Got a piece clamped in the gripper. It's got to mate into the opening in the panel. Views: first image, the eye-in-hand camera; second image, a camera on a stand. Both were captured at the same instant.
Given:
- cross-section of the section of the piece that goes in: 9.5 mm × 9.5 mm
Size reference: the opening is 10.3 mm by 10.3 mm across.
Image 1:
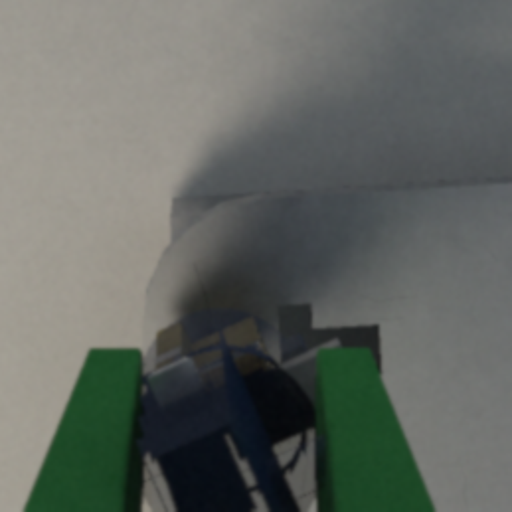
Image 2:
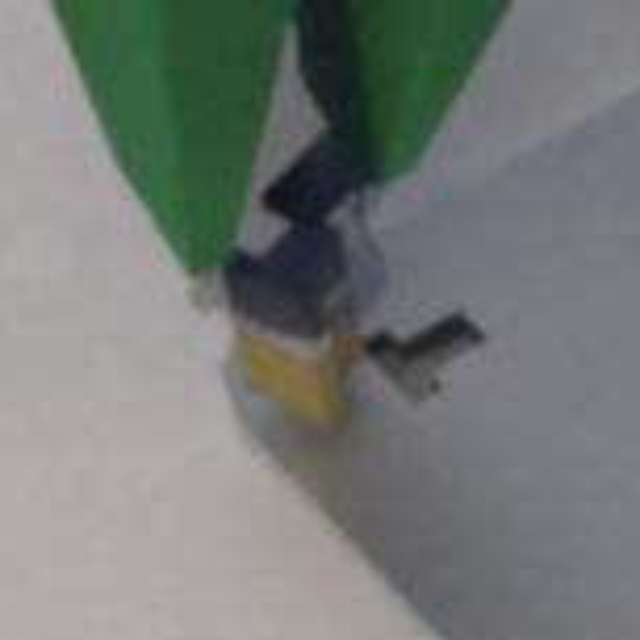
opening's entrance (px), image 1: x=330, y=352
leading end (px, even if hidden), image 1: x=218, y=353
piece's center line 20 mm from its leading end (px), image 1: x=225, y=420
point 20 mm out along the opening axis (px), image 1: x=348, y=416
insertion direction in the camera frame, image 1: [-0.01, 0.00, 1.00]
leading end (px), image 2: x=318, y=380
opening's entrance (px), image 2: x=429, y=349
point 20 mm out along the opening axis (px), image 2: x=400, y=200
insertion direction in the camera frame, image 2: [0.01, 0.54, 0.84]
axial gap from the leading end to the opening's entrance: 2 mm
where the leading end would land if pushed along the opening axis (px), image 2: x=322, y=397
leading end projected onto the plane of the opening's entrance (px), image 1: x=218, y=346

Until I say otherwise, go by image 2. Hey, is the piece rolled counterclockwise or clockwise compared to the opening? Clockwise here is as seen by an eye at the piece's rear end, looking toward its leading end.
counterclockwise

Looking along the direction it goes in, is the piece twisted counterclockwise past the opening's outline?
Yes.

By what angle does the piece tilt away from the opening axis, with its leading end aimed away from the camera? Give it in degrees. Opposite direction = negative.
-0.3

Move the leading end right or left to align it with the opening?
right

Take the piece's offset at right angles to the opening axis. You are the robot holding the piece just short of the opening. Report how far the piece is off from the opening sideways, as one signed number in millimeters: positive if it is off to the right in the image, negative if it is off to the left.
-11 mm

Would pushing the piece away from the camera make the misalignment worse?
No

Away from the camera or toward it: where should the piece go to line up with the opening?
Away from it

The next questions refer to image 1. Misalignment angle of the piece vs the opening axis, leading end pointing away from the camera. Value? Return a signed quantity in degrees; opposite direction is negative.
-0.4

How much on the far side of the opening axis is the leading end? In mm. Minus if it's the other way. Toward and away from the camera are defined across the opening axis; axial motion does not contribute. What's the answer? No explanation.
-2
